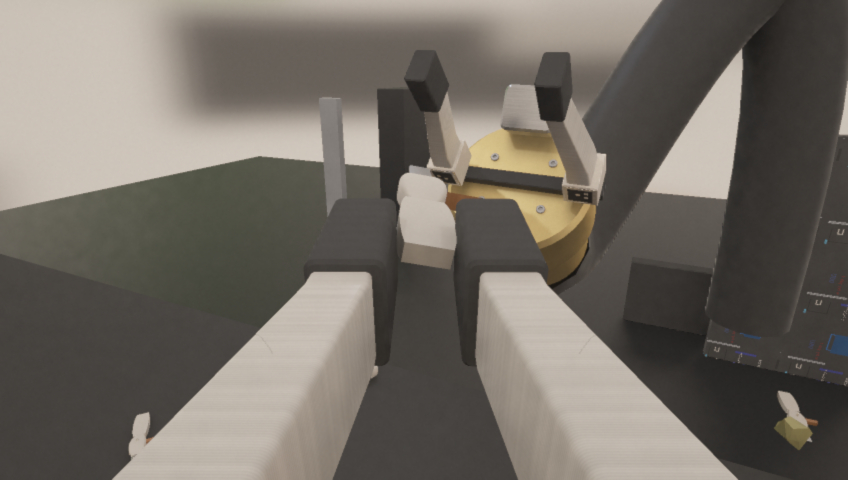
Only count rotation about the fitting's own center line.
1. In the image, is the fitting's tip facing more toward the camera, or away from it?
away
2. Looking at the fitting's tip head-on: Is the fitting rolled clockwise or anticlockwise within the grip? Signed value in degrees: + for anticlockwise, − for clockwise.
11
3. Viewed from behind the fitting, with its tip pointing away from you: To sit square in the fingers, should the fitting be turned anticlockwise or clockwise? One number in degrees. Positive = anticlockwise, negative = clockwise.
11
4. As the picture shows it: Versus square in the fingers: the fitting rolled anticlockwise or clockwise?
clockwise
